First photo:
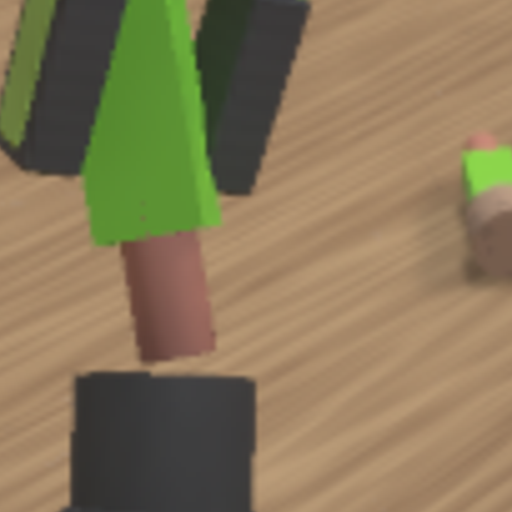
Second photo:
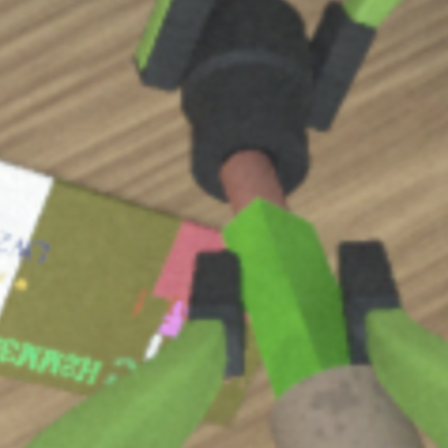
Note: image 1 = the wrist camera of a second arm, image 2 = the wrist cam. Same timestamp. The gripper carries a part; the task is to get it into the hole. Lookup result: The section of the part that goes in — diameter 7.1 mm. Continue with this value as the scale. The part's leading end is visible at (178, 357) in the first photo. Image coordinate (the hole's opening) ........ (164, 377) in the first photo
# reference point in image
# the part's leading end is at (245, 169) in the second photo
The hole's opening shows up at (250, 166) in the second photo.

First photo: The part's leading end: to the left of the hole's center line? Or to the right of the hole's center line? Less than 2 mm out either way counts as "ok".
ok

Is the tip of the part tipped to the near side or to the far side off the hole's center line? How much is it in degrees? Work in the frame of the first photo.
far side, 6.9°

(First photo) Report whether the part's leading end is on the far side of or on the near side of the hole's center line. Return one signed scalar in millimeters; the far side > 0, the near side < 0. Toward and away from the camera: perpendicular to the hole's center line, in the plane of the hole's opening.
-1

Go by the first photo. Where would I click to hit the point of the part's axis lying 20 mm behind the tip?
(142, 139)

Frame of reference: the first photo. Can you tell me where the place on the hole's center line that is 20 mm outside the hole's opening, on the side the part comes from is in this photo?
(170, 161)

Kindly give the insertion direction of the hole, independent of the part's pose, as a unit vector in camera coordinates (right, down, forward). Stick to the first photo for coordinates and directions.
[-0.03, 1.00, -0.03]

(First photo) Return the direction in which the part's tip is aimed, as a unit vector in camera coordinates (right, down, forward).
[0.17, 0.98, 0.06]

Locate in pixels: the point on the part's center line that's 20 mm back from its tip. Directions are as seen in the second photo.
(286, 278)

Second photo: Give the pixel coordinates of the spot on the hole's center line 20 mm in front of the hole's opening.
(255, 279)

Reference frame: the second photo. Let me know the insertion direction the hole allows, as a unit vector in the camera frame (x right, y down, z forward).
[0.03, -0.70, 0.71]

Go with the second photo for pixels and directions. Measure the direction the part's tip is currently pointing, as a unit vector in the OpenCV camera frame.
[-0.19, -0.66, 0.72]

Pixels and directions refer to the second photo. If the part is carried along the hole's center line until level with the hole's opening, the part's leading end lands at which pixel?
(244, 159)

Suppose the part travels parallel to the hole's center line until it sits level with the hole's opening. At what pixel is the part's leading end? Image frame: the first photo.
(177, 377)

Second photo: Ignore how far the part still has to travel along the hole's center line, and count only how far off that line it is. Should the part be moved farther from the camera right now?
Yes

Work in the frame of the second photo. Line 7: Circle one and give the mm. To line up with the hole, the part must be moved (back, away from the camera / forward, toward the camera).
Back, away from the camera, 1 mm
